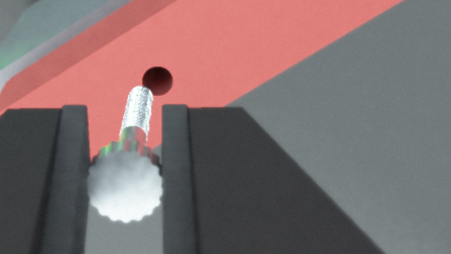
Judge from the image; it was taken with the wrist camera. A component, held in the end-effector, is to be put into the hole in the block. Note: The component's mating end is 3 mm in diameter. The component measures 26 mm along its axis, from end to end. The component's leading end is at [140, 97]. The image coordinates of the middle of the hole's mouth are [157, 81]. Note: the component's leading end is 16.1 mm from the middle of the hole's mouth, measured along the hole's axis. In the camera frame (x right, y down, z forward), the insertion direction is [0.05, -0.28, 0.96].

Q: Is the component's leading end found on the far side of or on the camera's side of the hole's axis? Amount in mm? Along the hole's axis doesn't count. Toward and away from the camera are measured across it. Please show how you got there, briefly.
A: Leading end at [140, 97], hole at [157, 81]
Gap along the axis ≈ 16.1 mm
Pushed straight in, it lands at [141, 61]
Its miss has a component of 19.8 px towards the camera
Scale that way ≈ 6.85 px/mm
Offset = 19.8 / 6.85 = 2.9 mm
Answer: 2.9 mm to the camera's side
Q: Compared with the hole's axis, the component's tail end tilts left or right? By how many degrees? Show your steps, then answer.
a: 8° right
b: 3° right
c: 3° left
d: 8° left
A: Leading end at [140, 97]
20 mm back along its center line: [129, 160]
If it were straight, that would be at [139, 159]
The difference has a component of 10.1 px left
At about 10.18 px/mm, that's 10.1 / 10.18 = 1.0 mm
Its tail end leans asin(1.0 / 20) = 3° that way, so its leading end points right
Answer: c
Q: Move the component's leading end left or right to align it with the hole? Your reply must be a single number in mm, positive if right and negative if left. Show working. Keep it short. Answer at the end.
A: Leading end at [140, 97], hole at [157, 81]
Gap along the axis ≈ 16.1 mm
Pushed straight in, it lands at [141, 61]
Its miss has a component of 15.8 px left
Scale that way ≈ 7.15 px/mm
Offset = 15.8 / 7.15 = 2.2 mm
Answer: 2.2
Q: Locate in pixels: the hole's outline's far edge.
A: [157, 95]
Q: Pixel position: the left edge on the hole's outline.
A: [142, 81]
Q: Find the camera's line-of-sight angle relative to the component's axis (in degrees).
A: 18
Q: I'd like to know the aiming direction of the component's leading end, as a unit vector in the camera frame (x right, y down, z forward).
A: [0.10, -0.29, 0.95]
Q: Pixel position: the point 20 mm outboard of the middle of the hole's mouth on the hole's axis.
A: [159, 130]
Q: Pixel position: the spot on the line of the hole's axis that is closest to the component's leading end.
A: [159, 119]
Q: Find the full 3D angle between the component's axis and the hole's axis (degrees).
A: 3
